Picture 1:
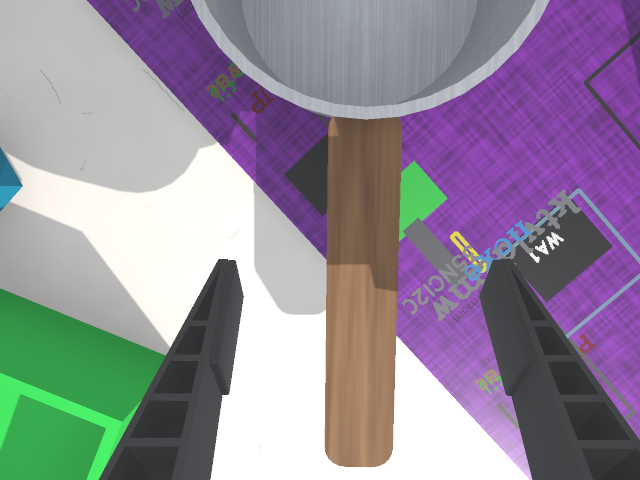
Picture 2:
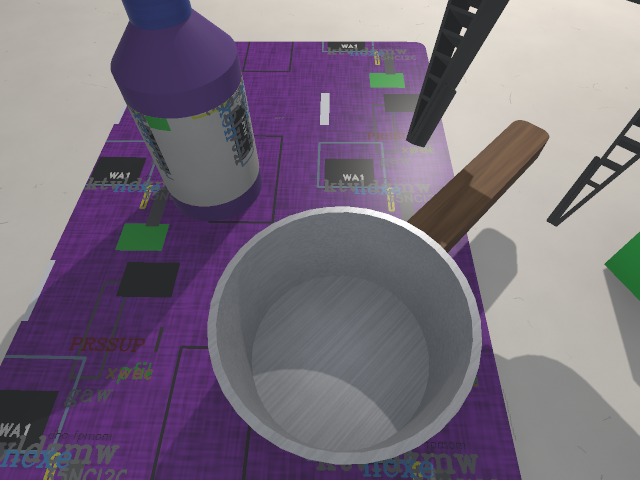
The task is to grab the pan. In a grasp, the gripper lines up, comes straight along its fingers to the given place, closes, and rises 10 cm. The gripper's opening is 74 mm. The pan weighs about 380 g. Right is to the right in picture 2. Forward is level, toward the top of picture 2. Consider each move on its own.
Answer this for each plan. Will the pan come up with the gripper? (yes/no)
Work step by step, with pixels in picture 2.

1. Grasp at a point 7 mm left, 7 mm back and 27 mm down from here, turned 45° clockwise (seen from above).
Open fingertips: [440, 174] and [468, 281]
Their height above the table: 26 mm
Way in: a finger hits the pan at [505, 138].
Answer: no

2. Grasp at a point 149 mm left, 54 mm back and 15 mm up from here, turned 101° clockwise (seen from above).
Open fingertips: [62, 305] and [233, 214]
Their height above the table: 68 mm
Way in: clear.
Between the pads: nothing. They close 12 mm to the side of it.
Answer: no

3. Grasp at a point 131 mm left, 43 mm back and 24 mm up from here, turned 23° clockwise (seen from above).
Open fingertips: [176, 162] and [220, 297]
Their height above the table: 77 mm
Way in: clear.
Between the pads: nothing. They close 22 mm short of it.
Answer: no

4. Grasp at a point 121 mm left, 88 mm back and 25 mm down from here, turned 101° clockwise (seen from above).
Open fingertips: [152, 420] and [300, 322]
Their height above the table: 28 mm
Way in: clear.
The fingers overlap it by 42 mm from their tips.
Width at the pads: 10 mm
Once gripped, the pads press on it about 10° from head-on.
Weight: about 380 g
Center of mass: [353, 327]
The pads can hold that.
Answer: yes
